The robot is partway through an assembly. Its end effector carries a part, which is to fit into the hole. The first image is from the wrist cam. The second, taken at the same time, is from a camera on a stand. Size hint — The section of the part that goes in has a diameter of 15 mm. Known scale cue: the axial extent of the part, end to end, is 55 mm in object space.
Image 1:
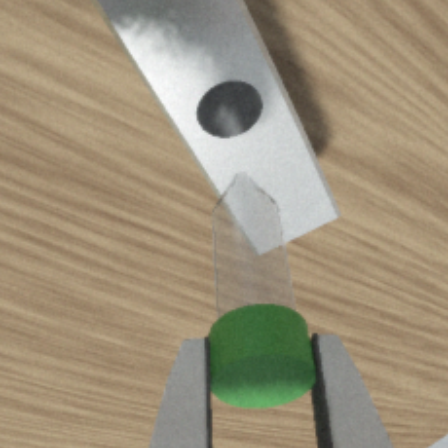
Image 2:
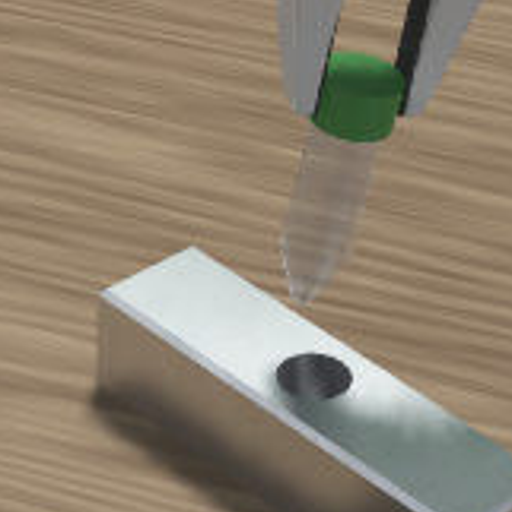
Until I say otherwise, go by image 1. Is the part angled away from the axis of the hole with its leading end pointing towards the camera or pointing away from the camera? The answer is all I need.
away

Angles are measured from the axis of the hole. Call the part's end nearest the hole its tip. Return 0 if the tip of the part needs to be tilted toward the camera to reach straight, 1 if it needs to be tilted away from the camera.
0

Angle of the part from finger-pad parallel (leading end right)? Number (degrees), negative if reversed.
0

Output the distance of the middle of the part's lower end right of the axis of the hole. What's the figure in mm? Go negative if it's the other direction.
-3.3

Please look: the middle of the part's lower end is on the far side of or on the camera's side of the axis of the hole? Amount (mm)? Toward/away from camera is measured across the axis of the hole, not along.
10.2 mm to the far side

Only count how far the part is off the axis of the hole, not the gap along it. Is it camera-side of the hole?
No.

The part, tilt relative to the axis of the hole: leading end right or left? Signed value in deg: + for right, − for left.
9

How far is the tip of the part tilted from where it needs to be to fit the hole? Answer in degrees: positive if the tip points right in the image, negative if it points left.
+9°
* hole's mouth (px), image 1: [229, 110]
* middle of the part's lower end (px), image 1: [241, 177]
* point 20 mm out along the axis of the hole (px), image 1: [250, 160]
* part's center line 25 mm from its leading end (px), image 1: [250, 255]
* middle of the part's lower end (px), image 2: [300, 299]
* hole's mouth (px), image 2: [314, 376]
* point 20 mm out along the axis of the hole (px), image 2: [320, 300]
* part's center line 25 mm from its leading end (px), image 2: [327, 201]
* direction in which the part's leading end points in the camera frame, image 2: [-0.15, 0.78, 0.61]
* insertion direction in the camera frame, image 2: [0.01, 0.77, 0.64]
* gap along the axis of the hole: 12.7 mm
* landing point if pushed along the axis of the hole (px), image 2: [296, 347]
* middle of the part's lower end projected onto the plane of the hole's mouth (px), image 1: [229, 145]
